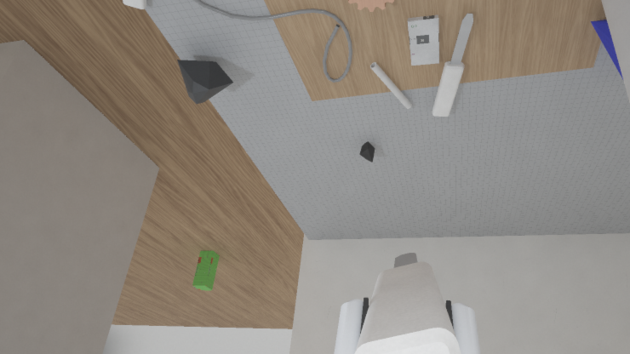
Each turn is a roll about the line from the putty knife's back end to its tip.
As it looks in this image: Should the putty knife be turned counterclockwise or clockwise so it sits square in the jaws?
Clockwise
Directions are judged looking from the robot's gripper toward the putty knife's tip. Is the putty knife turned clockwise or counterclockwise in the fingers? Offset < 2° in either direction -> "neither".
Counterclockwise
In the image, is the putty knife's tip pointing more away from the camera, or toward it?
Away
